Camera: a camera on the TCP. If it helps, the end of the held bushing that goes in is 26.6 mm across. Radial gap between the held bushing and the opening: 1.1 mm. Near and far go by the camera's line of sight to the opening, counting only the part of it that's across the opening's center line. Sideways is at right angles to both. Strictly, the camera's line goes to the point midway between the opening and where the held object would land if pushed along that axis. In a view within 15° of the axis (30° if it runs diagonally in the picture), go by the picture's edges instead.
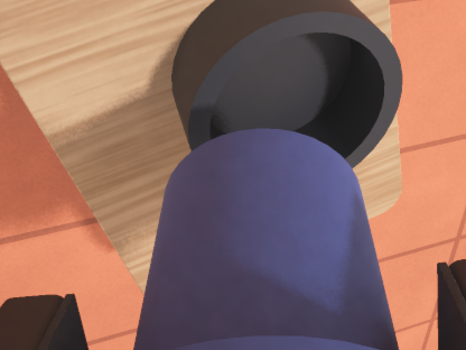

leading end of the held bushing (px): (263, 208)
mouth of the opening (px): (300, 115)
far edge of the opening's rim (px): (326, 171)
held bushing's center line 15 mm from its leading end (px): (265, 305)
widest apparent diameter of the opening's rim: 187 px
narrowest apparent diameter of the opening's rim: 136 px
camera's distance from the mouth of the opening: 8.6 cm
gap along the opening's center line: 13 mm
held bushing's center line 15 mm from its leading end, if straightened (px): (304, 303)
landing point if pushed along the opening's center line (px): (236, 146)
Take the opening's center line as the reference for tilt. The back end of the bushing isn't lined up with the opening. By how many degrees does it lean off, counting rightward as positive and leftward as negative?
-15.0°
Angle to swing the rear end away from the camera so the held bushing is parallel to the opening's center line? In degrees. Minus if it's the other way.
9.2
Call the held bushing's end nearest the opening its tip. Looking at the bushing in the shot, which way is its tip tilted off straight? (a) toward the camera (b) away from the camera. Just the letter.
b
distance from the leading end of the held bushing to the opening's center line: 11 mm
